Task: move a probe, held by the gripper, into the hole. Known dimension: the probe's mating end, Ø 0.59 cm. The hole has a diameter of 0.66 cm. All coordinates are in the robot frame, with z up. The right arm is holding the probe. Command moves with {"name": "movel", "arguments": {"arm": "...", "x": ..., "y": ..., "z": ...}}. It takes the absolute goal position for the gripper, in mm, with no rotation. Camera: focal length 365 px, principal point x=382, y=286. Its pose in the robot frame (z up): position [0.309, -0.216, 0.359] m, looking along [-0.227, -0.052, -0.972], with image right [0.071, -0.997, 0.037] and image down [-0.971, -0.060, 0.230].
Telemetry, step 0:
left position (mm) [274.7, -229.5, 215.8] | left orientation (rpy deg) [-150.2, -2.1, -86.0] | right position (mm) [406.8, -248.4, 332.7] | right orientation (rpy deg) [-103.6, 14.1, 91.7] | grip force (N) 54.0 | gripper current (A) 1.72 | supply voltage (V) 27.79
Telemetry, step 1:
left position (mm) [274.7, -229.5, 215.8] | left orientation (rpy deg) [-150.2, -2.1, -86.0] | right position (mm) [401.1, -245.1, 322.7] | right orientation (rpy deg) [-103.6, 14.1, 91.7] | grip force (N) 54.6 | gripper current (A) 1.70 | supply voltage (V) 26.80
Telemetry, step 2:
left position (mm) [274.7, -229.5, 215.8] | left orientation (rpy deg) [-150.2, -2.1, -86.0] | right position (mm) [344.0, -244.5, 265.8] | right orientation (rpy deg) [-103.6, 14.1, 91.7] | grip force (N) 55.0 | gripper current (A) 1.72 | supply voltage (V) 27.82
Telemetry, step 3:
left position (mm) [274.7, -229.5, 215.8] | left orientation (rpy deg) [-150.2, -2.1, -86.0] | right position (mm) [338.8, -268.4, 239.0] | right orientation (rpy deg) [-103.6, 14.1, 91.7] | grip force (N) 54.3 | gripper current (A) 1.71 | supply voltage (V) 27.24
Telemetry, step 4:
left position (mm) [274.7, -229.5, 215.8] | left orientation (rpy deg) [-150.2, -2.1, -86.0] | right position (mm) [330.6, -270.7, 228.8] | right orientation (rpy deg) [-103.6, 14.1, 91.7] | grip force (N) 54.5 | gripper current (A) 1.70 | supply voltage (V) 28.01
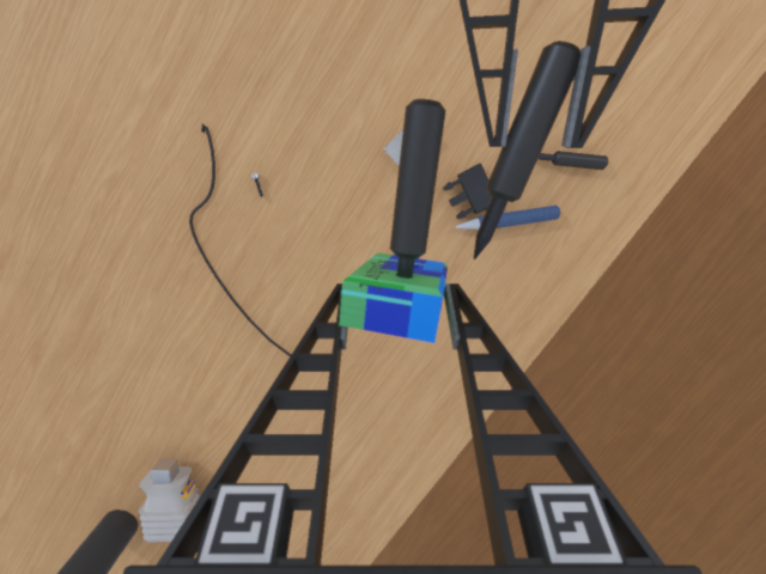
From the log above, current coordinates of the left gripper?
[274.7, -229.5, 215.8]
